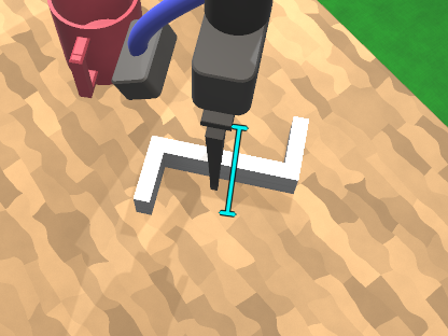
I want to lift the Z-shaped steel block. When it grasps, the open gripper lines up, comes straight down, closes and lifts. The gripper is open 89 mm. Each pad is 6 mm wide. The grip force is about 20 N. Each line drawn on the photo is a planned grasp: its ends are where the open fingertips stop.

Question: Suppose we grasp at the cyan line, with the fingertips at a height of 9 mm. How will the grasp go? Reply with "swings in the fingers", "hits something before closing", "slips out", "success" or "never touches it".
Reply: success
